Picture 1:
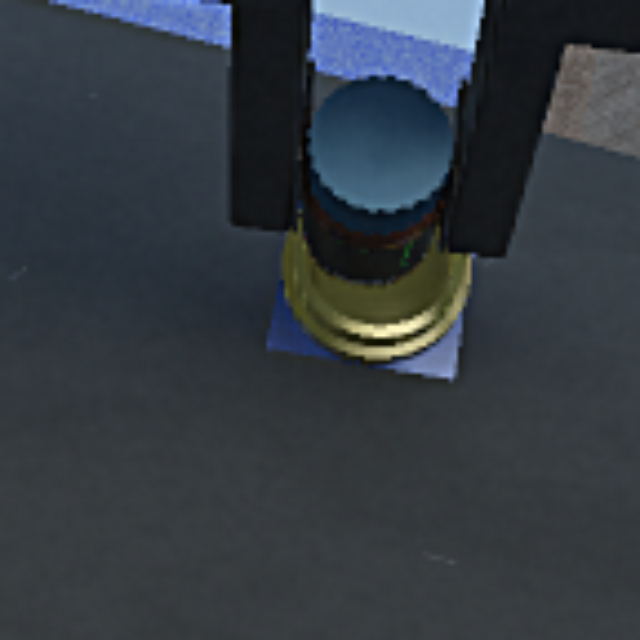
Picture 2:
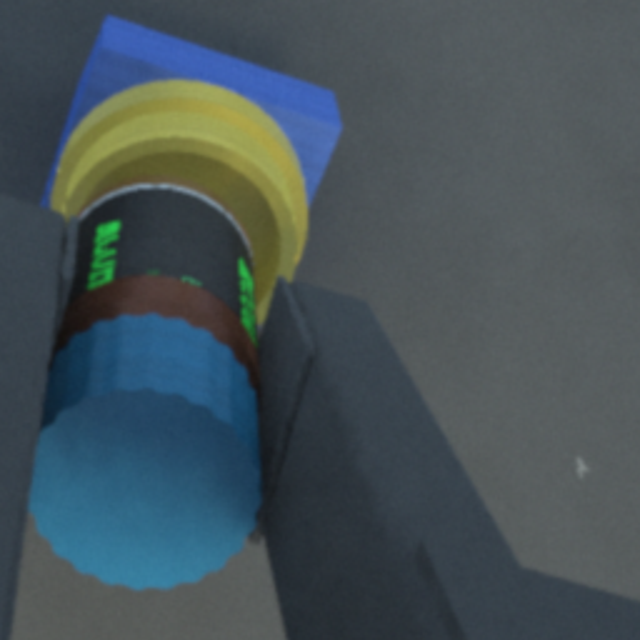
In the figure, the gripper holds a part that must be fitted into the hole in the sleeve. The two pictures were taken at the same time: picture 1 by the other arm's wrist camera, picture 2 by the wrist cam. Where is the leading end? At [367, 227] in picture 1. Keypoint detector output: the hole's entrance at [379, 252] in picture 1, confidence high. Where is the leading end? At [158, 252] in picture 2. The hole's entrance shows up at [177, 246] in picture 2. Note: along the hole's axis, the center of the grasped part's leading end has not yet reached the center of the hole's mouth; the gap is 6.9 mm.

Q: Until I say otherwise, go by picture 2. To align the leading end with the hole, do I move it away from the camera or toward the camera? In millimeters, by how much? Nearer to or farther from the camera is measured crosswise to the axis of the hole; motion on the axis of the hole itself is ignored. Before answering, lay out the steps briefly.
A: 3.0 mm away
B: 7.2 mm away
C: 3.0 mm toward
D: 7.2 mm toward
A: Picture 2: leading end at [158, 252], hole at [177, 246]
Picture 1: leading end at [367, 227], hole at [379, 252]
Let g be the gap along the axis, d the offset away from picture 2's camera, and s the offset to the right in picture 2
s ≈ -2.4 mm
In picture 2 it looks 0.9 mm out along the axis: 0.51 g + 0.86 d + 0.01 s = 0.9
In picture 1 it looks 4.1 mm out along the axis: 0.3 g - 0.91 d + 0.3 s = 4.1
Solving: g = 6.9 mm, d = -3.0 mm
Answer: A

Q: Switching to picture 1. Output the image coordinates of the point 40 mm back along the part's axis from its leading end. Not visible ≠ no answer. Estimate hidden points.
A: [380, 149]

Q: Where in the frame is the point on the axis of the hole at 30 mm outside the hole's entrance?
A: [390, 200]

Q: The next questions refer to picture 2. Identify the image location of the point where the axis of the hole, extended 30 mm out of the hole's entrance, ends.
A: [170, 387]

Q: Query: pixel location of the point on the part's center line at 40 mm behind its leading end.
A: [143, 468]

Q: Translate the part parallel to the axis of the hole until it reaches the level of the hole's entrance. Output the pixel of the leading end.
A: [160, 224]

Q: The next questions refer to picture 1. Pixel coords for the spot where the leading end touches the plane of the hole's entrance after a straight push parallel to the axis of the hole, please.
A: [365, 238]
